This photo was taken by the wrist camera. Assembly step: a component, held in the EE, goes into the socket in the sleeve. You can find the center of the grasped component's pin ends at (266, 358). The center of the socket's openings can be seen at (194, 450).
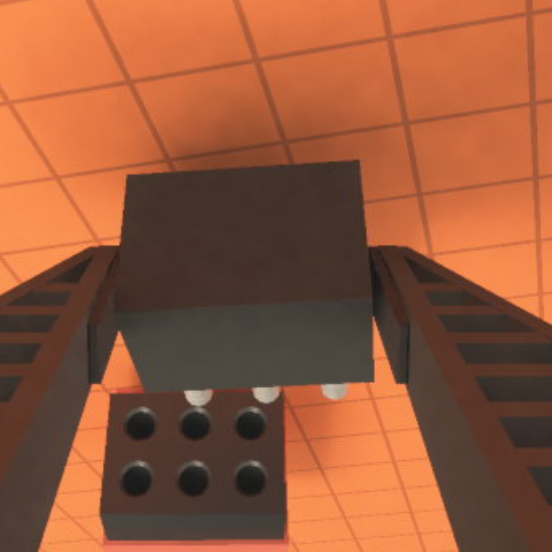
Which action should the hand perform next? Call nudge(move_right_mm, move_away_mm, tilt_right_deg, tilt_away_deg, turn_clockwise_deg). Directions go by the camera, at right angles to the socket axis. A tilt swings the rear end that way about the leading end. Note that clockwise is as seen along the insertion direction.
nudge(-14.7, 1.5, 6, 0, 0)

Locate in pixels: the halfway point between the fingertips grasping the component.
(248, 270)

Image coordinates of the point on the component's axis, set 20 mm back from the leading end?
(255, 302)

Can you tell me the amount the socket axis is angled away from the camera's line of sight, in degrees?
22.2

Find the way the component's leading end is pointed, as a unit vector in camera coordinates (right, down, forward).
[0.10, 0.65, 0.75]

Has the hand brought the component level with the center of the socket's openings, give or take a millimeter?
No

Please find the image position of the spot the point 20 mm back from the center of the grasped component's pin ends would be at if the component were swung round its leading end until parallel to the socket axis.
(267, 302)

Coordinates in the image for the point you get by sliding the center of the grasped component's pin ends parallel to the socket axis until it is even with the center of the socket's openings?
(263, 454)
